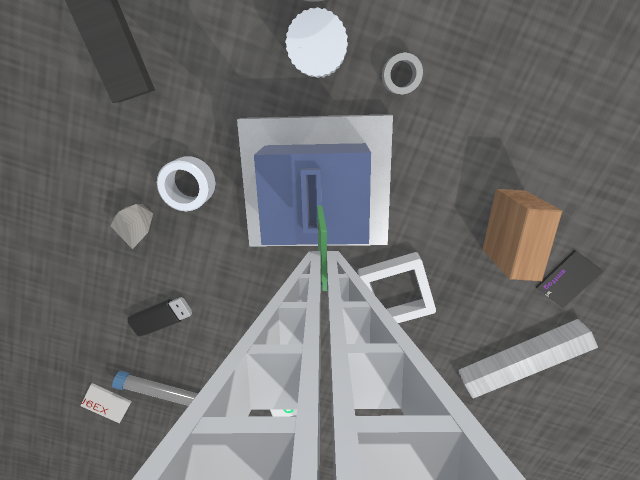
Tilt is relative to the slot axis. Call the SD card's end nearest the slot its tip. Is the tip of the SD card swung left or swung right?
It's swung left.
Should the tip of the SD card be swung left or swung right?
It should be swung right.
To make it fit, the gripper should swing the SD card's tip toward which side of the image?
Right
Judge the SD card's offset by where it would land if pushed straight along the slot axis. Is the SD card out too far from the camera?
Yes
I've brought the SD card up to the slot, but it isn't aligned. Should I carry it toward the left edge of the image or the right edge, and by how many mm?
The left edge, 5.7 mm
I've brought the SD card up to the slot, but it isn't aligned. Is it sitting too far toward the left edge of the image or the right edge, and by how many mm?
The right edge, 5.7 mm
